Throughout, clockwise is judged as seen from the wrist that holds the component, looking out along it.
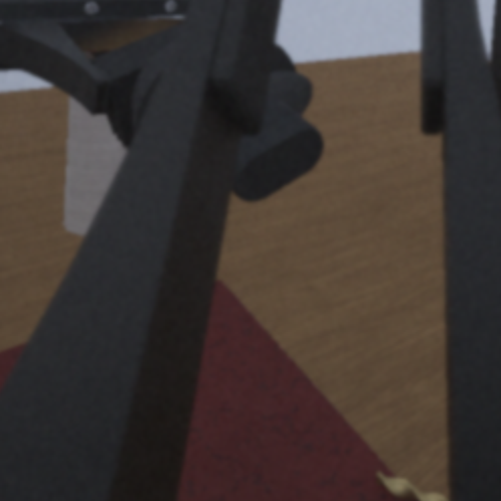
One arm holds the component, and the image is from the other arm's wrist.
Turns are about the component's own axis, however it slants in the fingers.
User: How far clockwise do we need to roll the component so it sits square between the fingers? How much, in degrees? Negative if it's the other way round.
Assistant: -21
